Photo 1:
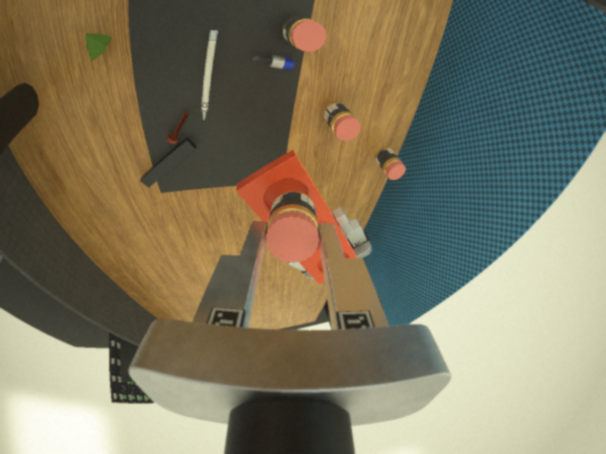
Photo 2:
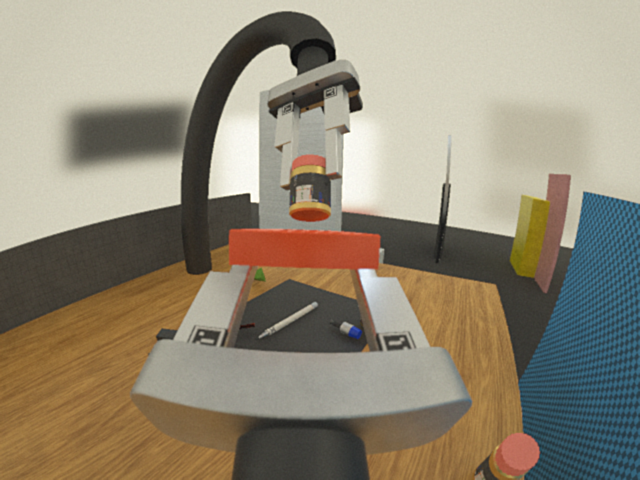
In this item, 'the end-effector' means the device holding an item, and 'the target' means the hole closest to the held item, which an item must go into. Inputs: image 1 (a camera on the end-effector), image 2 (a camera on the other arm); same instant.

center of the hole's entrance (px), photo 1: (287, 199)
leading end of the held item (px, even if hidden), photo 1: (293, 210)
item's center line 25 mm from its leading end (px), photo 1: (292, 220)
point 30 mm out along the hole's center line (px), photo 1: (290, 216)
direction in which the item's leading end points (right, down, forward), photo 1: [-0.03, -0.45, 0.89]
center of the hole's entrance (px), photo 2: (307, 230)
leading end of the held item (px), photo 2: (309, 216)
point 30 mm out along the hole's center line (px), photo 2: (308, 201)
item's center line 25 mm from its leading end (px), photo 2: (310, 193)
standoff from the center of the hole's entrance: 1.41 cm
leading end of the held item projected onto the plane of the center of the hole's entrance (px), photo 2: (309, 230)
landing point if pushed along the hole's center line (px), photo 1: (291, 202)
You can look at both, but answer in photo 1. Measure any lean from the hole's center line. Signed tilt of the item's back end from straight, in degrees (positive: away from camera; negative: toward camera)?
-14°
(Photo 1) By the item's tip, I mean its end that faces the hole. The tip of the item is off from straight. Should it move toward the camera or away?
toward
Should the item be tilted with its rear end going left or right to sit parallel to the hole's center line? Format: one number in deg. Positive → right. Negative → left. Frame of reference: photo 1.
6
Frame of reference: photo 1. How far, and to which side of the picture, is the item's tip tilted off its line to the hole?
6° to the right
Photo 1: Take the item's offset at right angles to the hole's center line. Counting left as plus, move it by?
3.7 mm
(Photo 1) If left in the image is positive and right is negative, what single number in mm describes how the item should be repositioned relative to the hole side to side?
+3.7 mm
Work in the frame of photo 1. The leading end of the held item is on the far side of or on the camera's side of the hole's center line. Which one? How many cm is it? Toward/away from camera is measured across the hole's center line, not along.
0.54 cm to the far side
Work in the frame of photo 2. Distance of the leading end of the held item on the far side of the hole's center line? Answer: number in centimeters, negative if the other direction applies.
-0.63
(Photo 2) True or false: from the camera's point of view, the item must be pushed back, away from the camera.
True
